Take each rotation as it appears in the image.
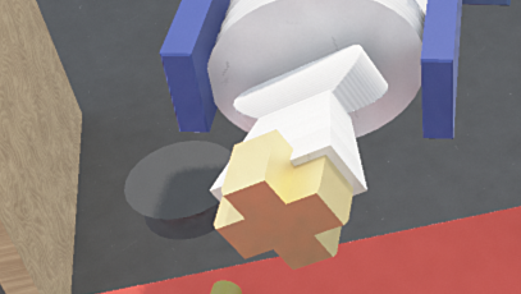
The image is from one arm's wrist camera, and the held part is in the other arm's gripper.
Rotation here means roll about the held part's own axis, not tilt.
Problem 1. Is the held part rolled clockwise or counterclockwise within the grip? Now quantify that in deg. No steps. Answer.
27.6 degrees counterclockwise
